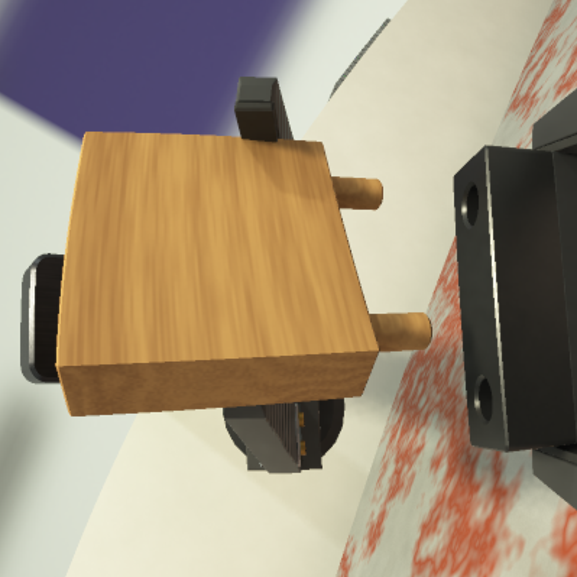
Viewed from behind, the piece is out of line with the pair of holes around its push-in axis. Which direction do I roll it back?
Clockwise
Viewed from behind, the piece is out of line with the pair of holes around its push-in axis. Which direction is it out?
Counterclockwise
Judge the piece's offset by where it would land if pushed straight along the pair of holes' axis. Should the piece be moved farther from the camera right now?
No
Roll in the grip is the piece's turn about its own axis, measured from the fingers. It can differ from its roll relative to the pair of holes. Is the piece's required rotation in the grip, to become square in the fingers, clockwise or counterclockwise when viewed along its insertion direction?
Clockwise
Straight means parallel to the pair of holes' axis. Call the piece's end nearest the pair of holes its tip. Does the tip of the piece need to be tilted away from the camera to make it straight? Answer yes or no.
no
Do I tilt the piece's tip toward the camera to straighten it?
Yes.
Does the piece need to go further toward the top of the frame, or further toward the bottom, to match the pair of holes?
Further toward the bottom
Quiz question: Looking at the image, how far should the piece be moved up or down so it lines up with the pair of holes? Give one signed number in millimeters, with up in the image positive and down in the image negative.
-7.9 mm
